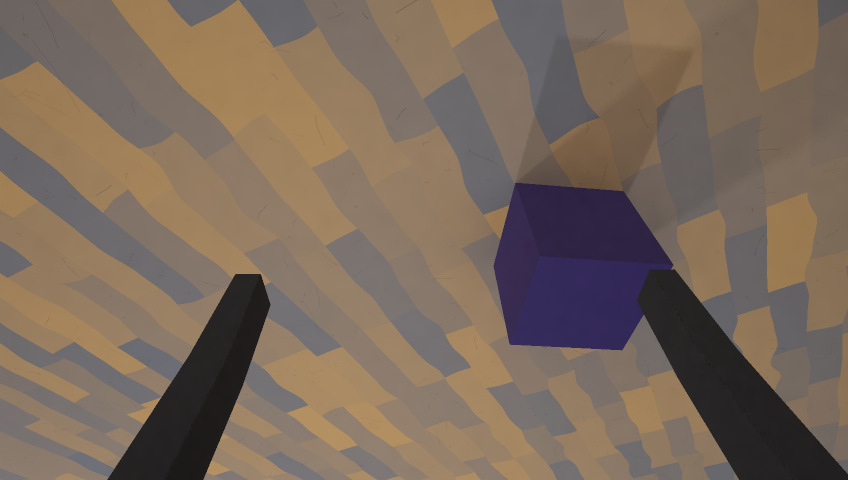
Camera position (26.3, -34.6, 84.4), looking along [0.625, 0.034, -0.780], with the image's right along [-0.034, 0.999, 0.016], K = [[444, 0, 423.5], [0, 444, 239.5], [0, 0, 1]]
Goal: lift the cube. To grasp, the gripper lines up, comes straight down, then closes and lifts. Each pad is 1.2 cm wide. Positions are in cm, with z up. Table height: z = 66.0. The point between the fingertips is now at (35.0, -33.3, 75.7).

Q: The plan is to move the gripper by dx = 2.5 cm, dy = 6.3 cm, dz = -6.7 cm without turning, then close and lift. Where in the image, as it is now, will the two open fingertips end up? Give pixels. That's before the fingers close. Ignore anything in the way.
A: (464, 223) and (703, 221)

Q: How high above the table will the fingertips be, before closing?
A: 3.0 cm

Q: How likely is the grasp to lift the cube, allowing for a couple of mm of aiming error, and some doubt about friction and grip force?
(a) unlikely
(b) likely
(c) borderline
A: c

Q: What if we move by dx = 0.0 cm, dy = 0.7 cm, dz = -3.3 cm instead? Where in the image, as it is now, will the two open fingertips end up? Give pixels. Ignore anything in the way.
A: (311, 220) and (622, 217)

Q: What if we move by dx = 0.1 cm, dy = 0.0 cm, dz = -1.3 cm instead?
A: (278, 261) and (624, 257)

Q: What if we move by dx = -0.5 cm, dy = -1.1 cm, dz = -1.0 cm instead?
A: (232, 252) and (598, 248)

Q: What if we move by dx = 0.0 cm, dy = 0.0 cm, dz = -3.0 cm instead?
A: (290, 224) and (606, 221)

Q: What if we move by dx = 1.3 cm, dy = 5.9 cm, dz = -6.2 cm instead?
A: (459, 205) and (714, 202)

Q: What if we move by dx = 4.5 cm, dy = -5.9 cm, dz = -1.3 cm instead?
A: (131, 352) and (424, 348)

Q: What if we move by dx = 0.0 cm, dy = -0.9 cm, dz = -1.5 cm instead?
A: (248, 254) and (593, 251)

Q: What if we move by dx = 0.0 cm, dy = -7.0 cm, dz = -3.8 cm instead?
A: (85, 207) and (396, 204)
